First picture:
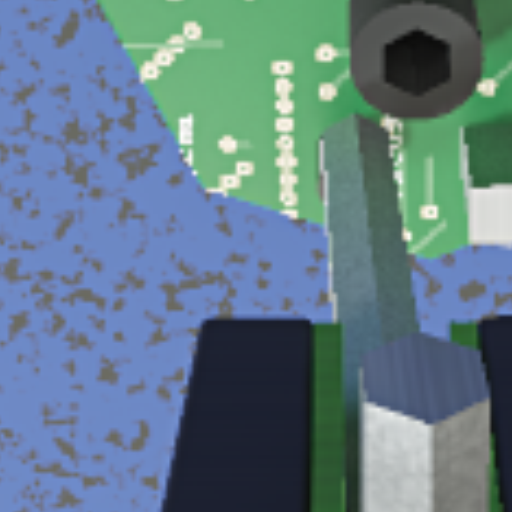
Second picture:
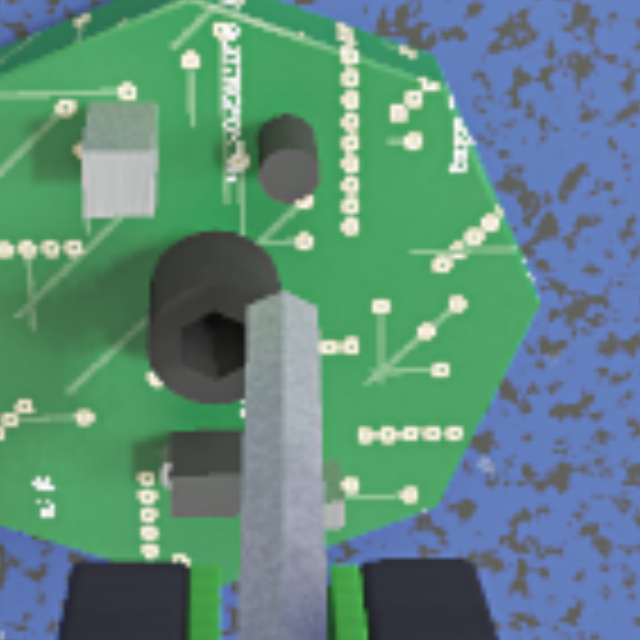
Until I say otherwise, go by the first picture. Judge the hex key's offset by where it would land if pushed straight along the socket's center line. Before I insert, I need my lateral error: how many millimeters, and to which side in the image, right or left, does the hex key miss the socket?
5.7 mm, left
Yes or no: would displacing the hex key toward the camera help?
Yes
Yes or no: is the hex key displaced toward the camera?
No
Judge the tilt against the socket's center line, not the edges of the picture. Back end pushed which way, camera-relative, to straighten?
Away from the camera.
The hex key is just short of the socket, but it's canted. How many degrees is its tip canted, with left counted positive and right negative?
+3°
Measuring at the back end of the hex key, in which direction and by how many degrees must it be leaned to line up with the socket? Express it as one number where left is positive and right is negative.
+3°
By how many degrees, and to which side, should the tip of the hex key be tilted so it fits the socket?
3° to the right
